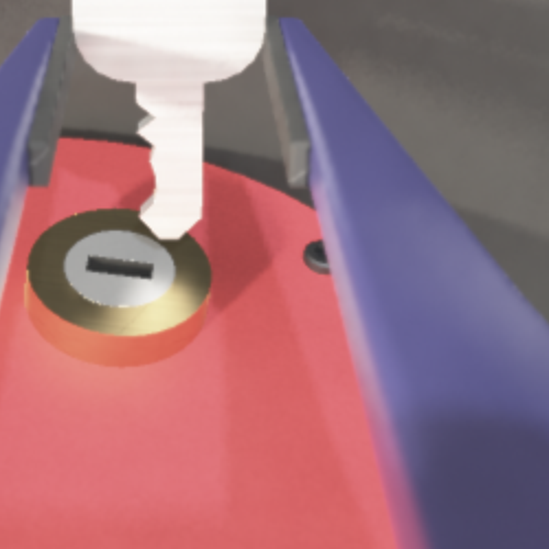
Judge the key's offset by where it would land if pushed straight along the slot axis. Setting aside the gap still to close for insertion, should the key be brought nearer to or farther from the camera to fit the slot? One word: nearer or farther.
nearer

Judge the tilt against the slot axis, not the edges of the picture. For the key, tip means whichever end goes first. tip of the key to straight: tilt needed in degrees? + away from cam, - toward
+9°

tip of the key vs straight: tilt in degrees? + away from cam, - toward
-9°

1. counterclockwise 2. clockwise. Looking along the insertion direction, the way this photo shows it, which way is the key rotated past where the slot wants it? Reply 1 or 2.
1

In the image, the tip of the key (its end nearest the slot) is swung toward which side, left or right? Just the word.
right

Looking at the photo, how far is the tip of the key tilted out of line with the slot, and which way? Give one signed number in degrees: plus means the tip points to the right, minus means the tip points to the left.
6°

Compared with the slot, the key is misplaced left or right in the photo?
Right

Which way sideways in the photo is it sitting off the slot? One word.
right
